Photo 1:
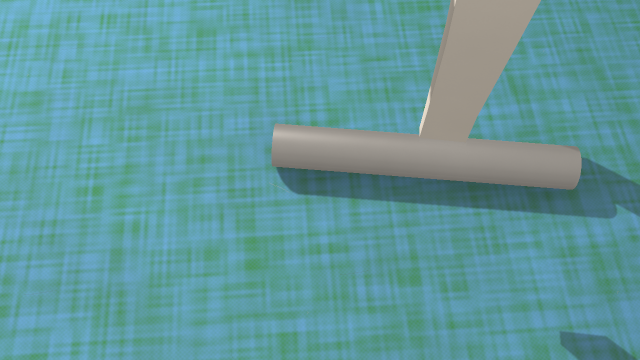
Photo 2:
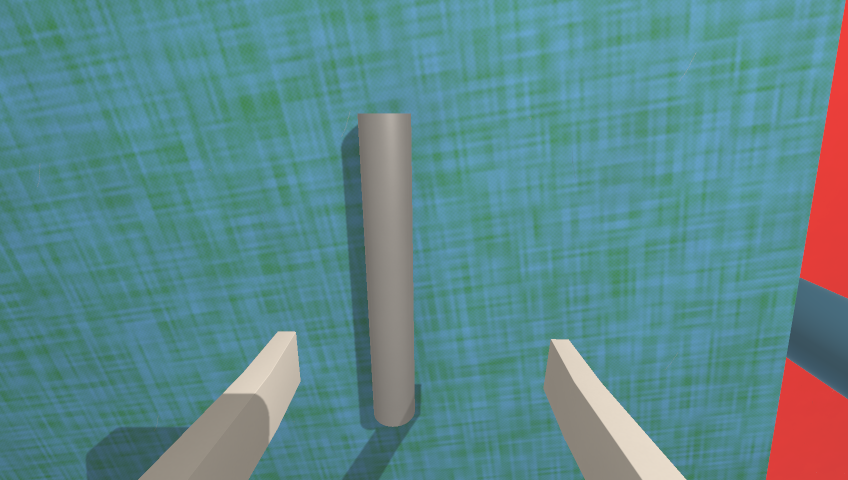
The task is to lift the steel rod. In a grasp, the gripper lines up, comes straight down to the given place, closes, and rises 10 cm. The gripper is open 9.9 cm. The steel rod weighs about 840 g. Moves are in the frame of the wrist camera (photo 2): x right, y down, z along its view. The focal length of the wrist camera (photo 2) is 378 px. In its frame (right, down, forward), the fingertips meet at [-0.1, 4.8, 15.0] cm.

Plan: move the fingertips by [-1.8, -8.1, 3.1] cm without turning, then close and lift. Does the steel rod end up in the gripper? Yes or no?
No

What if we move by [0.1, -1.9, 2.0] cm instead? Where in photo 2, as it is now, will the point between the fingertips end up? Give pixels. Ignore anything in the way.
[423, 304]

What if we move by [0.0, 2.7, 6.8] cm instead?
[422, 370]

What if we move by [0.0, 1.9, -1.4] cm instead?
[422, 425]

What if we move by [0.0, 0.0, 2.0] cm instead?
[422, 346]

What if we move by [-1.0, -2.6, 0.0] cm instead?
[397, 295]

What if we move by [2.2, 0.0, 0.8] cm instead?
[475, 354]

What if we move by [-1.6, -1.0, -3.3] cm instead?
[371, 361]
